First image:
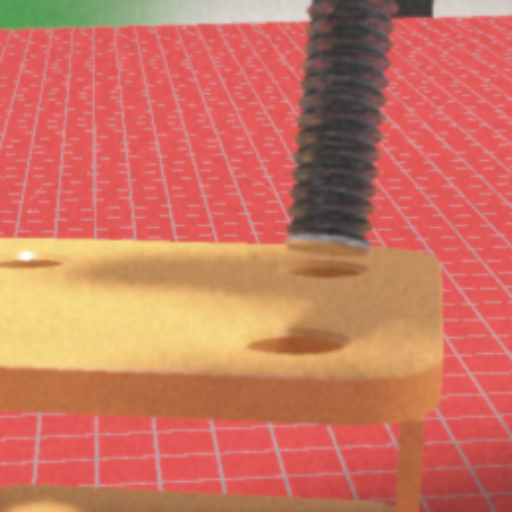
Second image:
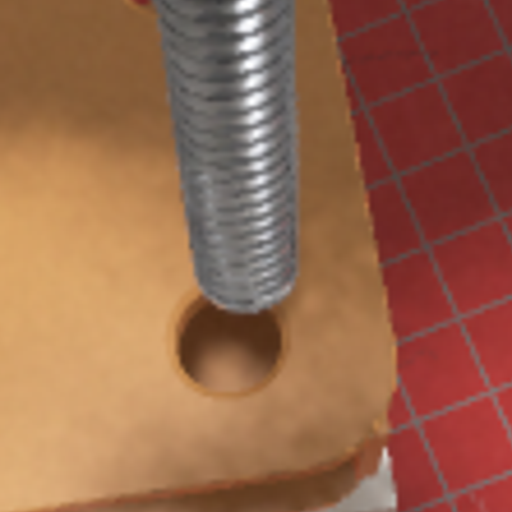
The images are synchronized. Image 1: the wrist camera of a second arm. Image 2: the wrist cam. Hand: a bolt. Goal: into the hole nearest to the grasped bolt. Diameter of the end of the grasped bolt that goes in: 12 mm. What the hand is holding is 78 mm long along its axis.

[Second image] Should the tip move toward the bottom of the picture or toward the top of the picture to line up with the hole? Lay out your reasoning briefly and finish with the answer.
Tip at (245, 270), hole at (227, 337)
Gap along the axis ≈ 11.2 mm
Pushed straight in, it lands at (251, 296)
Its miss has a component of 40.1 px toward the top of the picture
Scale that way ≈ 8.06 px/mm
Offset = 40.1 / 8.06 = 5.0 mm
=> down
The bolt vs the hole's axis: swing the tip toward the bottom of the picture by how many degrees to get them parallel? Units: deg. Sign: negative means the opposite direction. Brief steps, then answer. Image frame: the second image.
Tip at (245, 270)
30 mm back along its center line: (232, 90)
If it were straight, that would be at (227, 178)
The difference has a component of 92.9 px toward the top of the picture
At about 10.25 px/mm, that's 92.9 / 10.25 = 9.1 mm
Its back end leans asin(9.1 / 30) = 18° that way, so its tip points toward the bottom of the picture
=> -18
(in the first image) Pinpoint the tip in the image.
(326, 250)
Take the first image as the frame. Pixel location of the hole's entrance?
(294, 340)
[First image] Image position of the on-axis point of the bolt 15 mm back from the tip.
(339, 134)
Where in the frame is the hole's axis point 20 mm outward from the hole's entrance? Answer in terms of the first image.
(297, 186)
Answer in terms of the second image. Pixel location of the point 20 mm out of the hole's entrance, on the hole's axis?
(214, 294)
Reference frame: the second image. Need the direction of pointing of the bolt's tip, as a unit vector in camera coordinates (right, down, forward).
[0.10, 0.54, 0.84]
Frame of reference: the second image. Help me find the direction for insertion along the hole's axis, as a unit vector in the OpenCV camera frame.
[0.13, 0.26, 0.96]
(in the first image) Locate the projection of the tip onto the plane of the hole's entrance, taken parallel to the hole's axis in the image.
(324, 333)
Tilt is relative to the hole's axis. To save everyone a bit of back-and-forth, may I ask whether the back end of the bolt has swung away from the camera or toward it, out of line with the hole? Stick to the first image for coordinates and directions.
Away
